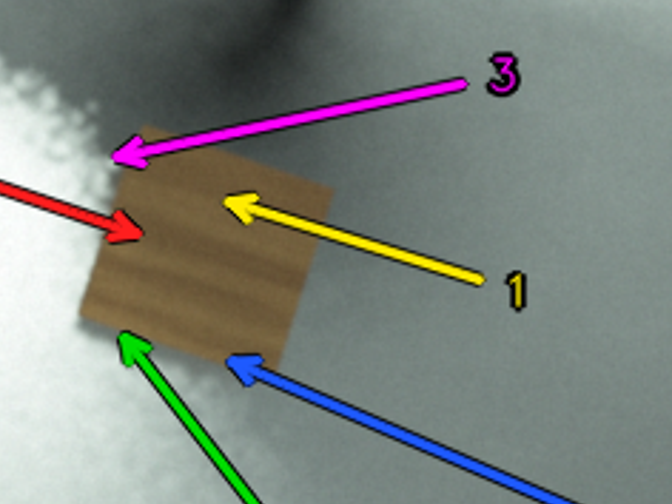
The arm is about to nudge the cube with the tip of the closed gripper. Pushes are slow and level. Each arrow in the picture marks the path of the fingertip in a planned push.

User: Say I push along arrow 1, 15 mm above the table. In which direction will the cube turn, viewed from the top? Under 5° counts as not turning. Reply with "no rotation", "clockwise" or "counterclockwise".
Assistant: counterclockwise
